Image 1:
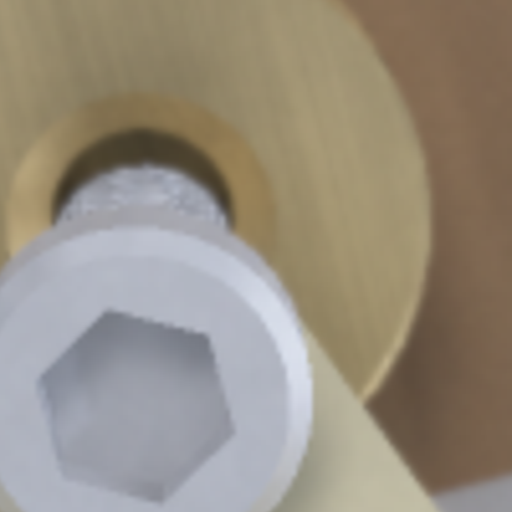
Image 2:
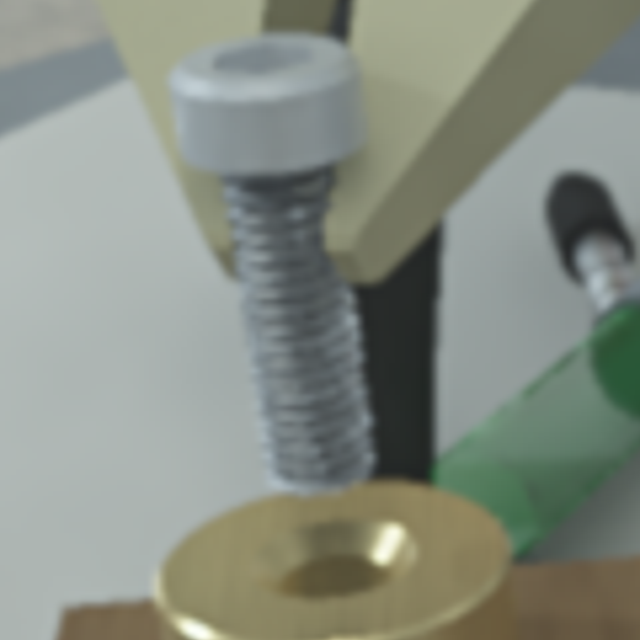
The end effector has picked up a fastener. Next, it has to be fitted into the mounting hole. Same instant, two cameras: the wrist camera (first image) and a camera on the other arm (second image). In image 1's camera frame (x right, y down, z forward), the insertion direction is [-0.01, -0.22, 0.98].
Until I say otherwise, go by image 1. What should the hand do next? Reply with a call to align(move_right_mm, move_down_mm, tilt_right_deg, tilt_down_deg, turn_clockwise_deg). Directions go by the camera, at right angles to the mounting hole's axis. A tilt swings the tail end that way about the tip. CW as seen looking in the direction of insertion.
align(0.0, 0.0, 0, 0, 0)
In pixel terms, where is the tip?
[142, 254]
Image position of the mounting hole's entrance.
[142, 227]
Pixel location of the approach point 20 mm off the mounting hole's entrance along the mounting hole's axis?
[140, 314]
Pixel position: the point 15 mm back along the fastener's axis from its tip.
[138, 323]
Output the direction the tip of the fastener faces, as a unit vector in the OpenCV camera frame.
[-0.01, -0.22, 0.98]
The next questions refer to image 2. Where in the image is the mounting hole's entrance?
[333, 558]
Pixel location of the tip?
[320, 473]
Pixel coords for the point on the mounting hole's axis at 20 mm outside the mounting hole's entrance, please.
[295, 300]
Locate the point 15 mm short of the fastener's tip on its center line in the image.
[293, 273]
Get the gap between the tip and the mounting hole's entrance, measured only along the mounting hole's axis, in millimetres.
6.9
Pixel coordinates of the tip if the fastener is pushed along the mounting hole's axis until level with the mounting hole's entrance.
[332, 558]
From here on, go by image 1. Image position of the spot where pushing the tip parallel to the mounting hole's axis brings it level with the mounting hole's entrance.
[142, 227]
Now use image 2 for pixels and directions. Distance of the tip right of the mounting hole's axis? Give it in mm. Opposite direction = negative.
0.0
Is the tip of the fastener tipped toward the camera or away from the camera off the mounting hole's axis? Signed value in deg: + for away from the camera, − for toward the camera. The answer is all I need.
0
